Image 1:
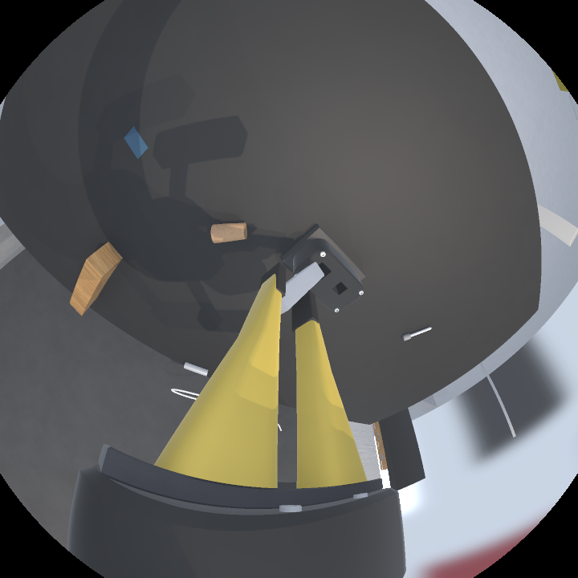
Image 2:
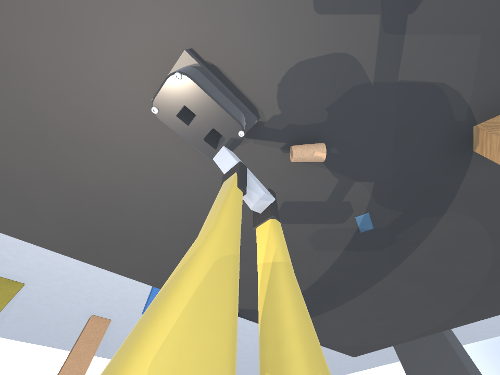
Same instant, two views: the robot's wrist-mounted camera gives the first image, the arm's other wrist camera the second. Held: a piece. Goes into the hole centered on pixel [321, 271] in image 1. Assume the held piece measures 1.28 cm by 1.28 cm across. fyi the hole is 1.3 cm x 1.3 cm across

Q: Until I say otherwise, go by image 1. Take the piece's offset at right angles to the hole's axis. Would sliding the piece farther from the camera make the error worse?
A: No

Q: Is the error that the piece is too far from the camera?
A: No

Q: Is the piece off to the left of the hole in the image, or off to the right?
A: It's off to the left.

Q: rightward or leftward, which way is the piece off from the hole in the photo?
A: leftward

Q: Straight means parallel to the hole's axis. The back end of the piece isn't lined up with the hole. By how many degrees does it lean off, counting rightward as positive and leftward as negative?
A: -27°

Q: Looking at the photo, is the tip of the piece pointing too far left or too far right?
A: It's pointing too far right.

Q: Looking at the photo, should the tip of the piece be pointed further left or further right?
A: It should be pointed further left.

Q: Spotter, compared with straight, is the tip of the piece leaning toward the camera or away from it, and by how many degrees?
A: Away from the camera, 16°

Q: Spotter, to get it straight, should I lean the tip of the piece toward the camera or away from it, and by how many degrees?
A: Toward the camera, 16°
